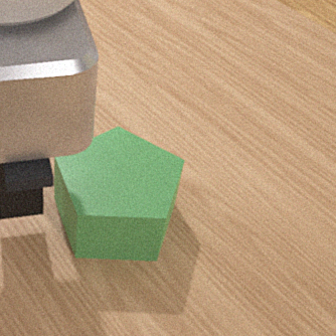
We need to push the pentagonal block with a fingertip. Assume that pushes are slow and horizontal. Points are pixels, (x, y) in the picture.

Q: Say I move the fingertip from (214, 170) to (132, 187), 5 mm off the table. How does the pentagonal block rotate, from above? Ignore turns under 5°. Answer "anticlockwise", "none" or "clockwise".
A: anticlockwise
